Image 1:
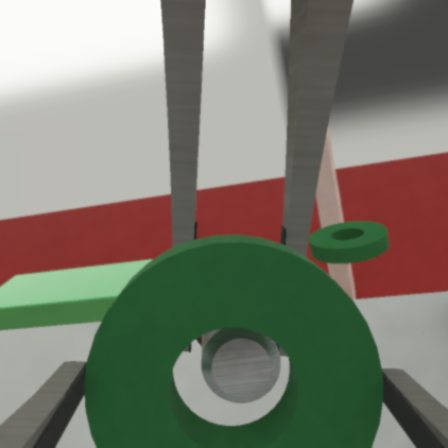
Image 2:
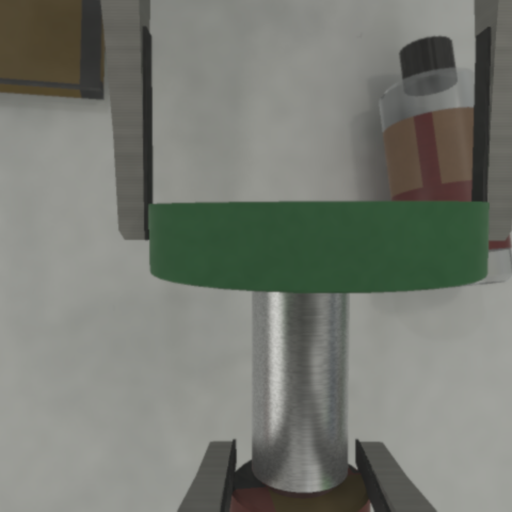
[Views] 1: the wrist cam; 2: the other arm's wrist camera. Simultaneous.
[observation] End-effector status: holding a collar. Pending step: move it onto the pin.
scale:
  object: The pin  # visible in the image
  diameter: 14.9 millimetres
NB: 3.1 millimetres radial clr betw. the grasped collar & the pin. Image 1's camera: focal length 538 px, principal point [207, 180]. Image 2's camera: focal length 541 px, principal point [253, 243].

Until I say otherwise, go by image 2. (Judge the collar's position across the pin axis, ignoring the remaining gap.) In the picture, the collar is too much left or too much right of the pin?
Too much right
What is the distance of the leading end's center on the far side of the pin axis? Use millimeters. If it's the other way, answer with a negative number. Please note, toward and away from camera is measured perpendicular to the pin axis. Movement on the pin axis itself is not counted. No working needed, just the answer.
0.2
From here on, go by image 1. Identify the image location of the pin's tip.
[241, 367]
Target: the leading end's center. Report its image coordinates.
[231, 368]
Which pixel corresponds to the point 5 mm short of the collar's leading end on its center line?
[232, 379]
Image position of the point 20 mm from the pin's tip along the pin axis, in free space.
[249, 420]
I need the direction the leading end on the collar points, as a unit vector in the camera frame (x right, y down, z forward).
[0.00, -0.03, 1.00]
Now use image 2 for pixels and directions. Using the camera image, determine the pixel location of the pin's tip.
[300, 271]
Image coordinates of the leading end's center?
[313, 269]
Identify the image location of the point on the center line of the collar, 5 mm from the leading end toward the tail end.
[313, 236]
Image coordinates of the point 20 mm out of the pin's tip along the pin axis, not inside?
[301, 138]
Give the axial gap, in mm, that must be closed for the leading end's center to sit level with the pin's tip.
0.2 mm
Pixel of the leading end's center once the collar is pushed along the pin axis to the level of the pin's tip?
[313, 271]
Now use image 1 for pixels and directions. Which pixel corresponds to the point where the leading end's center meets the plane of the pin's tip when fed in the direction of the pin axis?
[231, 367]
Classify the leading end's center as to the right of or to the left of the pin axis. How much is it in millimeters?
left, 1.9 mm
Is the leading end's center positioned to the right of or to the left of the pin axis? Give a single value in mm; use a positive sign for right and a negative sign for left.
-1.9
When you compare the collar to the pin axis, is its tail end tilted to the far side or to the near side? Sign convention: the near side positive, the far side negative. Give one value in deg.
0
